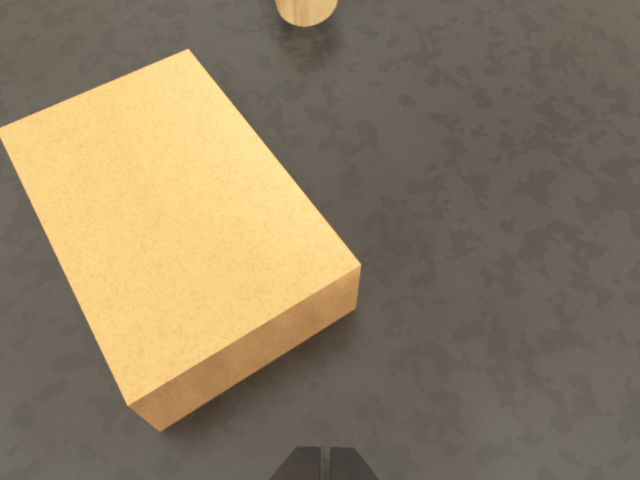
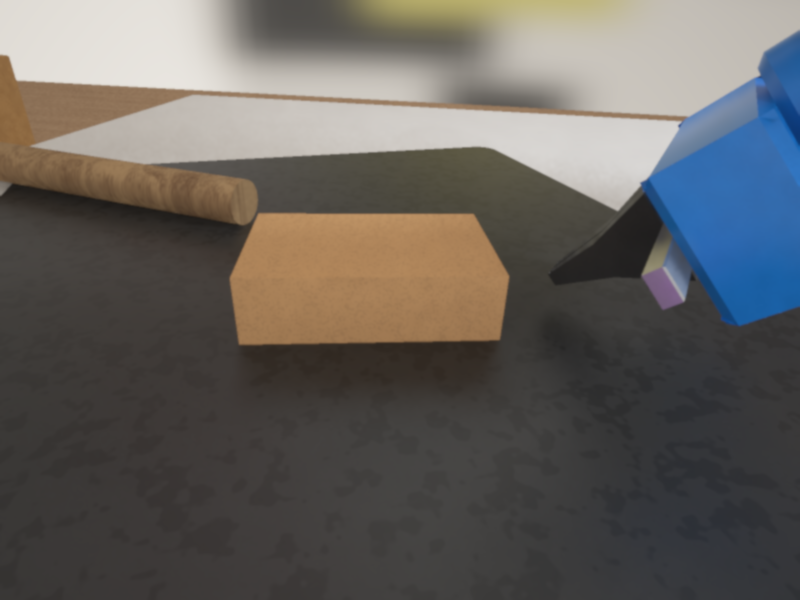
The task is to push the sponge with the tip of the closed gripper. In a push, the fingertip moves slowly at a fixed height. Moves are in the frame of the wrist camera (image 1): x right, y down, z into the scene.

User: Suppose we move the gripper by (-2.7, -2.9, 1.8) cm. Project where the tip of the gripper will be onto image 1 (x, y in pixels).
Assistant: (219, 311)

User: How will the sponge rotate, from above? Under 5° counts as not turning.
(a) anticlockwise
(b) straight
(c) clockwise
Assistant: b

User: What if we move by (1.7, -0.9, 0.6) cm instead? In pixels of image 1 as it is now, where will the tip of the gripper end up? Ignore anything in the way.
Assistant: (399, 405)

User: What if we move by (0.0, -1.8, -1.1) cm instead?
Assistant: (325, 384)
